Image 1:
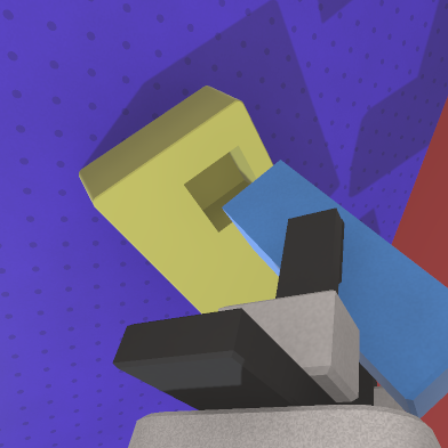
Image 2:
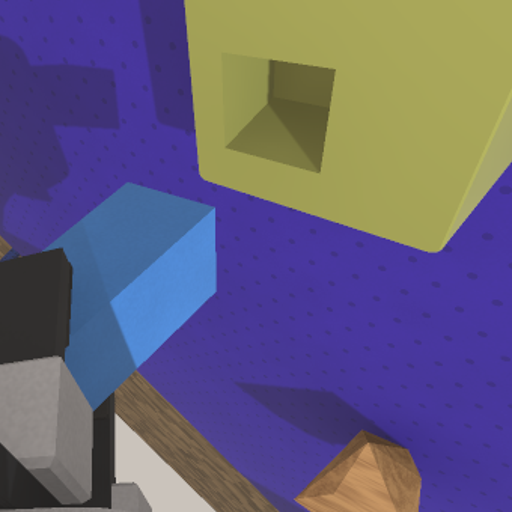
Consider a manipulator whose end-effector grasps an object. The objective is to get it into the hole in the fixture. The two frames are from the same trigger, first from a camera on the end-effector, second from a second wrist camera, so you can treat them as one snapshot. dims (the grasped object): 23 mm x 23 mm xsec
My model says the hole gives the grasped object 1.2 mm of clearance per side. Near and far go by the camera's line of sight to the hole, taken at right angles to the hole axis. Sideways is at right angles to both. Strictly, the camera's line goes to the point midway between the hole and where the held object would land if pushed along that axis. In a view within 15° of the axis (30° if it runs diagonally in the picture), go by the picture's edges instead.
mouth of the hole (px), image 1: (228, 191)
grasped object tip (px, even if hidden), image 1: (264, 206)
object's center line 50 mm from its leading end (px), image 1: (366, 300)
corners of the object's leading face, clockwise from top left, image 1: (224, 205), (277, 162), (299, 206), (253, 245)
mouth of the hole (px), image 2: (271, 114)
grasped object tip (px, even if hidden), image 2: (175, 234)
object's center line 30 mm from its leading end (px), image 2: (86, 313)
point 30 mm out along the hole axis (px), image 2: (190, 201)
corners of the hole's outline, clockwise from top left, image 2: (221, 52), (335, 69), (320, 173), (224, 147)
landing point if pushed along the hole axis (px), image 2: (263, 140)
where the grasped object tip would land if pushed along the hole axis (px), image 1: (222, 172)
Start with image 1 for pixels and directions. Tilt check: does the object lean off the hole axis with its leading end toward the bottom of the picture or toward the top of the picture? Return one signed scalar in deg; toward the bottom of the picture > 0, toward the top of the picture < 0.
-2.8
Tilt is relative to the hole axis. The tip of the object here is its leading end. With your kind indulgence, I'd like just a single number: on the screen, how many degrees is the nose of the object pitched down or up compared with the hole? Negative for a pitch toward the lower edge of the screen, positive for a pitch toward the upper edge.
+2.8°
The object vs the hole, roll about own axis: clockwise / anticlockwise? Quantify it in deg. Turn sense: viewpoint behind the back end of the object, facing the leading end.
anticlockwise, 3.5°
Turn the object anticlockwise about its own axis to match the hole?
no
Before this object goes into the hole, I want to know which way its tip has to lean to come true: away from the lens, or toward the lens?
Away from the lens
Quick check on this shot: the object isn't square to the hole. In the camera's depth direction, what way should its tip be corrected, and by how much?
Away from the camera, 7.9°
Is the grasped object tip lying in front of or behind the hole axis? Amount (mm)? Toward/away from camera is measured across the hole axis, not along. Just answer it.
in front, 6.7 mm
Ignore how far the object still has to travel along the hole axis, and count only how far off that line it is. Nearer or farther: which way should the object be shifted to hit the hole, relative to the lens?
Farther
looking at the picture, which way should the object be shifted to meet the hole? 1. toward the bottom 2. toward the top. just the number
1
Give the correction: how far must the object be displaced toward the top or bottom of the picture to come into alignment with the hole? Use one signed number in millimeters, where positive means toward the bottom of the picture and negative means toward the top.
+4.1 mm
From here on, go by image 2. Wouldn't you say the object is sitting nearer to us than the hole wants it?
No
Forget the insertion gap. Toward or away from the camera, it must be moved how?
Toward the camera
